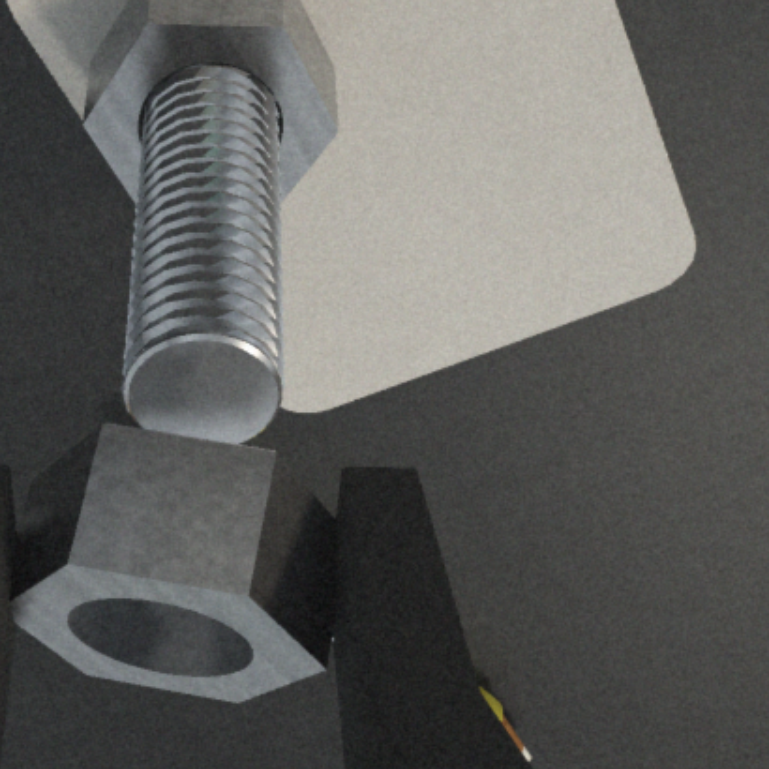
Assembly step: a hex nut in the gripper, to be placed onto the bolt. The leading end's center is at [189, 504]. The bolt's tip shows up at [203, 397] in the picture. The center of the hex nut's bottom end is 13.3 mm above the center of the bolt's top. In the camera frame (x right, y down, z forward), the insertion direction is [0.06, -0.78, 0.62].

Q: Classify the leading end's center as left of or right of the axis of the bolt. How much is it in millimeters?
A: Left, 1.0 mm

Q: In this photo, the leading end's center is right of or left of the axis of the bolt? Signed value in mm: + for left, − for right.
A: 1.0

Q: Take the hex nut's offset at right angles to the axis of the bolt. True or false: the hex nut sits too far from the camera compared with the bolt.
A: True

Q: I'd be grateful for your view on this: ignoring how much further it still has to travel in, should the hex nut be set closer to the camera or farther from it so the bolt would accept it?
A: closer

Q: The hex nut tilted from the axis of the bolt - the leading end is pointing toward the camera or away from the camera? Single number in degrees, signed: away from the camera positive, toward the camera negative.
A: -15

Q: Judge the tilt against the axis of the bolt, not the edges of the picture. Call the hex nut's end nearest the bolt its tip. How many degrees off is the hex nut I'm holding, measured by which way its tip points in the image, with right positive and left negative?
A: 9°

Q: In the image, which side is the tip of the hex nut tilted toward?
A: Right

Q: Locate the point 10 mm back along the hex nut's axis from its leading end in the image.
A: [167, 602]

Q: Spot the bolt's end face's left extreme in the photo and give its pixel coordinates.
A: [128, 395]

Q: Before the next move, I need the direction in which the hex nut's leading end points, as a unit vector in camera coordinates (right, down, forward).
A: [0.21, -0.90, 0.38]

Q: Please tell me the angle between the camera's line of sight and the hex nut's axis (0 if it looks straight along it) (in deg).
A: 63°

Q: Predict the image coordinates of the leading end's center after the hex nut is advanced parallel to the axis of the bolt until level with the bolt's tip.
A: [192, 403]

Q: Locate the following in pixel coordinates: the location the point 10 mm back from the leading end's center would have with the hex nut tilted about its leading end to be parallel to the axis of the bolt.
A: [186, 588]
